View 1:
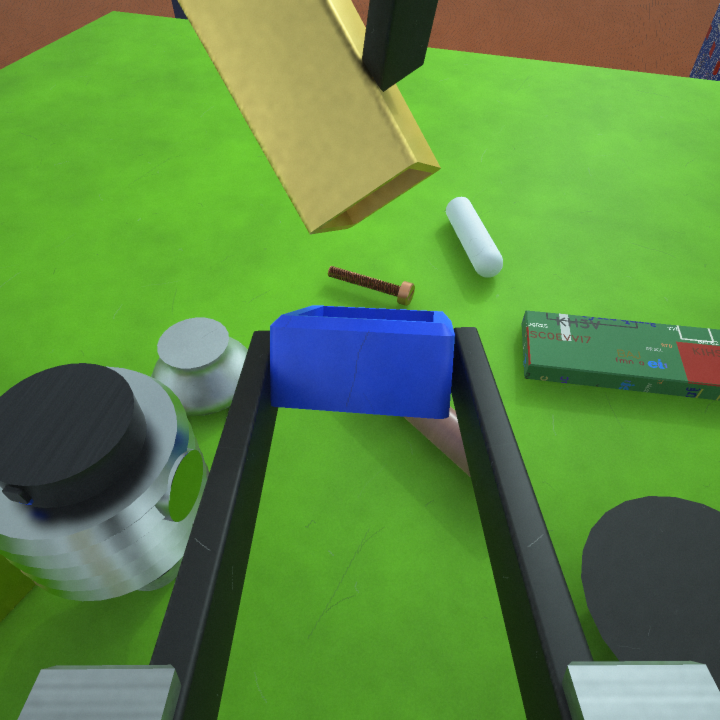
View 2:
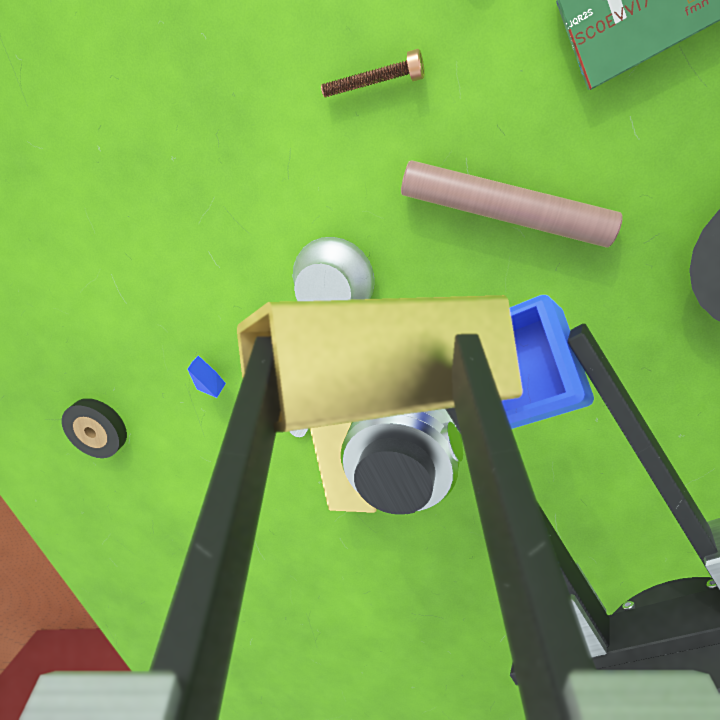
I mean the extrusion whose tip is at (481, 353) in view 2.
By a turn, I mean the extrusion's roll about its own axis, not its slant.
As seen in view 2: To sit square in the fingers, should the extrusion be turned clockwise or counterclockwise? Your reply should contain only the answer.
clockwise
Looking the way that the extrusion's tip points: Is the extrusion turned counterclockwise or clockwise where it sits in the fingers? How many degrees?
15° counterclockwise
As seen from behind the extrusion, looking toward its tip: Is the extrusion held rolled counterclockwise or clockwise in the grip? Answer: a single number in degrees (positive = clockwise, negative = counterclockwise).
-15
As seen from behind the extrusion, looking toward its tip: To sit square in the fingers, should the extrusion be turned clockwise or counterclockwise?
clockwise
